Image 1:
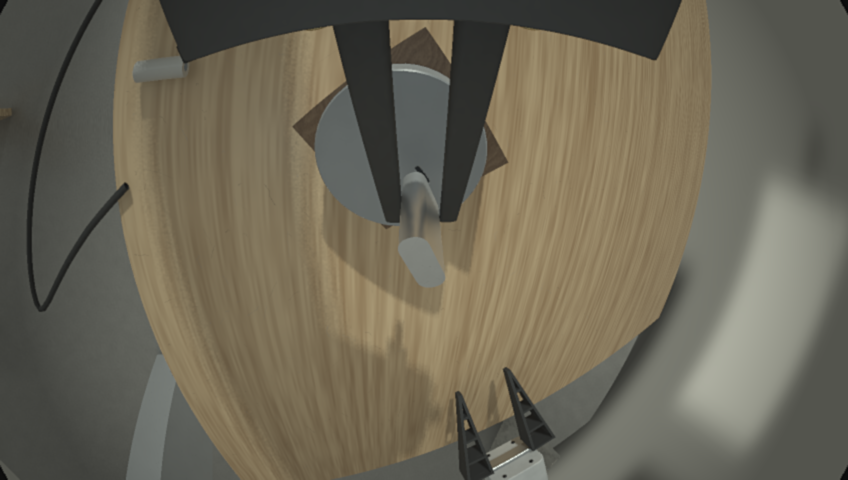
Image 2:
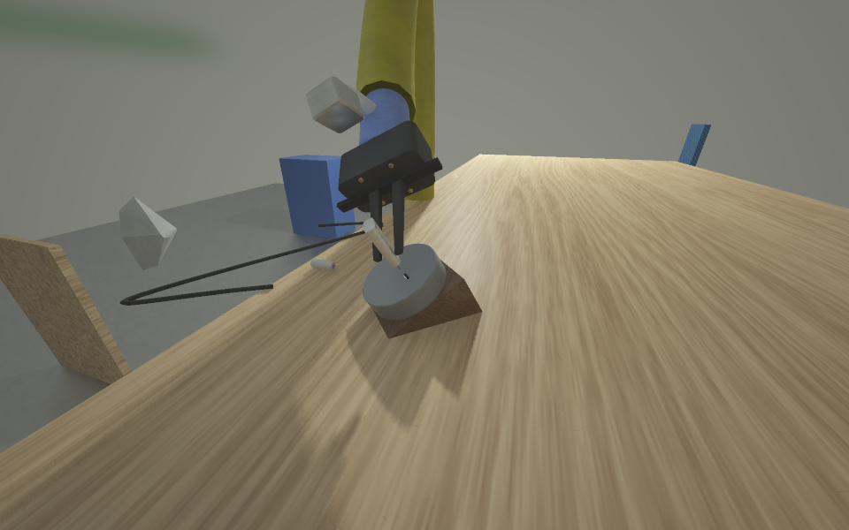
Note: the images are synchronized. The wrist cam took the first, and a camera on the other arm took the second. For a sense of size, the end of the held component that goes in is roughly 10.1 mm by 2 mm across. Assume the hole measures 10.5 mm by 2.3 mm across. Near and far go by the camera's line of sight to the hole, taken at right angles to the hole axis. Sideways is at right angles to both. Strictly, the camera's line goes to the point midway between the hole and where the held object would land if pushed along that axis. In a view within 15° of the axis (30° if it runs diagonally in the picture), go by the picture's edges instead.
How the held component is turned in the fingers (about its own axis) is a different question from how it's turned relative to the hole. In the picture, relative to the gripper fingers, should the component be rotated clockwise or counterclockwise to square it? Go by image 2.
It should be rotated clockwise.
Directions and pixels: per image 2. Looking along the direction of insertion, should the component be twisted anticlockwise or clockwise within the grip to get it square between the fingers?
clockwise
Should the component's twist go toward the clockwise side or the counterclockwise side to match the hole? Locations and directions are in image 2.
counterclockwise
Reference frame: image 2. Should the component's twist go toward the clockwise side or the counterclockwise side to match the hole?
counterclockwise
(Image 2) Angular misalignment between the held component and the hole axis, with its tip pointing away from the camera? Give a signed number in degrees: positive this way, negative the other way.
0
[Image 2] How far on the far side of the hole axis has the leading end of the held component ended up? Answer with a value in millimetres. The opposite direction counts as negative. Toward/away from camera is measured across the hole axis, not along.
1.6
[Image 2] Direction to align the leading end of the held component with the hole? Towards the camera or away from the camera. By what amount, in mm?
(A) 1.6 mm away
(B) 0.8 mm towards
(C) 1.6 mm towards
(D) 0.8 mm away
C
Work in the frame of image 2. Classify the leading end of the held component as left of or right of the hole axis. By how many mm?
Left, 0.1 mm
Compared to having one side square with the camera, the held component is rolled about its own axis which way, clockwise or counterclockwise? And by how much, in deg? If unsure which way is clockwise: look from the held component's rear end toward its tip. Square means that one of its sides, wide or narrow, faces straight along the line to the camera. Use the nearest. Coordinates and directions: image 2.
Unclear from this view: somewhere between 25 degrees clockwise and 12 degrees counterclockwise. I'd look again from closer, or from another side.
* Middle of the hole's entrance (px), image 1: (422, 175)
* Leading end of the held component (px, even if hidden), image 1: (420, 184)
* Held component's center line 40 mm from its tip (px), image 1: (422, 243)
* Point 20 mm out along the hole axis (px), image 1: (423, 197)
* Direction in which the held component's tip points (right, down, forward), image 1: [-0.02, -0.64, 0.77]
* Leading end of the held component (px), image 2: (399, 267)
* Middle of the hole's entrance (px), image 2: (406, 276)
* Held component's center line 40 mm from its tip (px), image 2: (375, 233)
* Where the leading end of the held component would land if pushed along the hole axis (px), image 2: (405, 275)
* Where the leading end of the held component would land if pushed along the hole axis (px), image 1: (420, 172)
